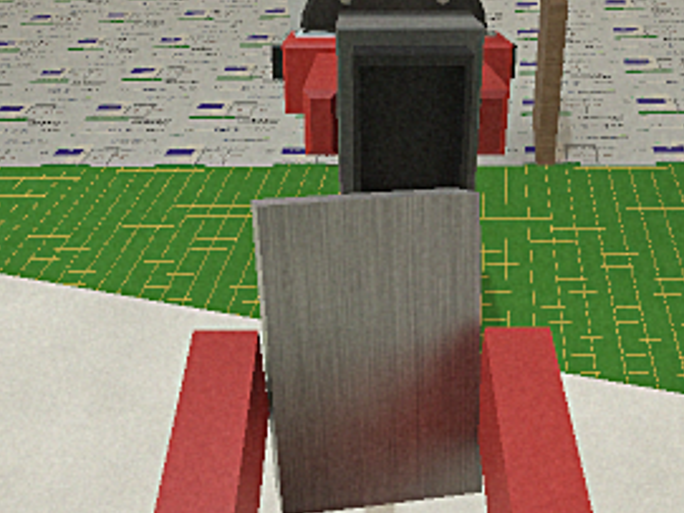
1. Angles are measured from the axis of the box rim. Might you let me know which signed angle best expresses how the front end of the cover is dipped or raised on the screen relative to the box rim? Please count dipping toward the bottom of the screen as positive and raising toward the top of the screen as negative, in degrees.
+12°
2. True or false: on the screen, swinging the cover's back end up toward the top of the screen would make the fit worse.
True
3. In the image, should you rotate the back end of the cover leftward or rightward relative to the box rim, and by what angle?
Leftward, 11°
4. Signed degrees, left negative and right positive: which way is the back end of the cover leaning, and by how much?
+11°
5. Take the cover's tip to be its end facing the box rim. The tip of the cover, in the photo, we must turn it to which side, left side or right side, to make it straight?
right
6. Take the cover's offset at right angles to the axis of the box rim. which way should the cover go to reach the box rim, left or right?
right
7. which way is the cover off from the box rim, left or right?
left
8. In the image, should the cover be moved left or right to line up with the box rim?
Right
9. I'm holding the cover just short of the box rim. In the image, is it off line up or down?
down
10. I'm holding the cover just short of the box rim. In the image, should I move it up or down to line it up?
up
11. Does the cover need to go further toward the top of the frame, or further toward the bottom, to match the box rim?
Further toward the top
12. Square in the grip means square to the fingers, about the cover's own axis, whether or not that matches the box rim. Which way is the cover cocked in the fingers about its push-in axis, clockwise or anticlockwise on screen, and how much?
anticlockwise, 2°
